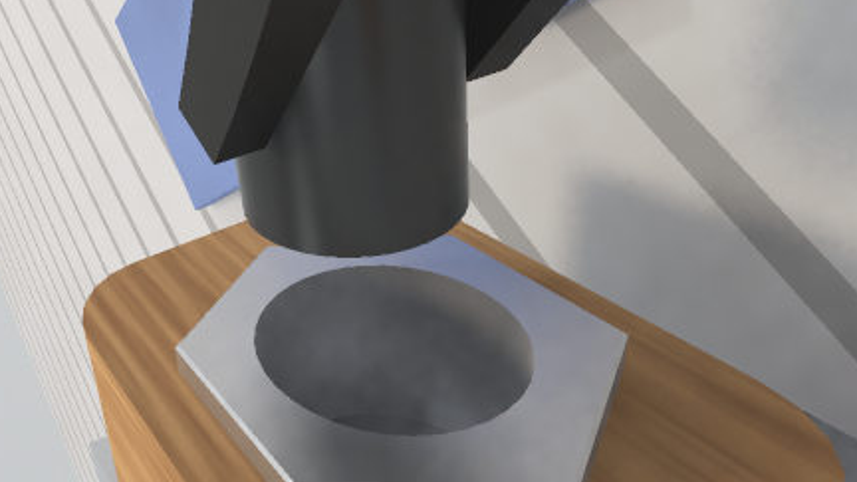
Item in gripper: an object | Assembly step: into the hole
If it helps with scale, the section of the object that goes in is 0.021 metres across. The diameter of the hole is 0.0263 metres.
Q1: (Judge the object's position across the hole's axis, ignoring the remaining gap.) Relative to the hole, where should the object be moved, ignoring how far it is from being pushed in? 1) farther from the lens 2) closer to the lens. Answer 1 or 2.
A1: 2
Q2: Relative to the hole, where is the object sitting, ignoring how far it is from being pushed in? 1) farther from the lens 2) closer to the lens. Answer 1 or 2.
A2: 1
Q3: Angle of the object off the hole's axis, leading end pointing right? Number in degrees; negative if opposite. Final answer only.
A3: 2
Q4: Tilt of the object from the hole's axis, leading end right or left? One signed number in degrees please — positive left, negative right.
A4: -2
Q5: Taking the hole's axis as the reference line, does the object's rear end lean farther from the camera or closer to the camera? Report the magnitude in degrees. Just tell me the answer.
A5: Closer, 1°
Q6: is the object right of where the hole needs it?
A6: no
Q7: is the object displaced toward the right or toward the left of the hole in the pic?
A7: toward the left
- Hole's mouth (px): [385, 339]
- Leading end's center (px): [349, 196]
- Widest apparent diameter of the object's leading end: 226 px
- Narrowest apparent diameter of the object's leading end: 111 px
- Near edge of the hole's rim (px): [391, 434]
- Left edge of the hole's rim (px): [254, 332]
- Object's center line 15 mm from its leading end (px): [336, 58]
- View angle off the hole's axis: 50°
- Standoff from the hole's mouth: 15.7 mm
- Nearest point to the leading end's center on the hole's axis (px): [380, 210]
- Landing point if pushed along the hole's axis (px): [356, 320]
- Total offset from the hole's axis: 3.8 mm
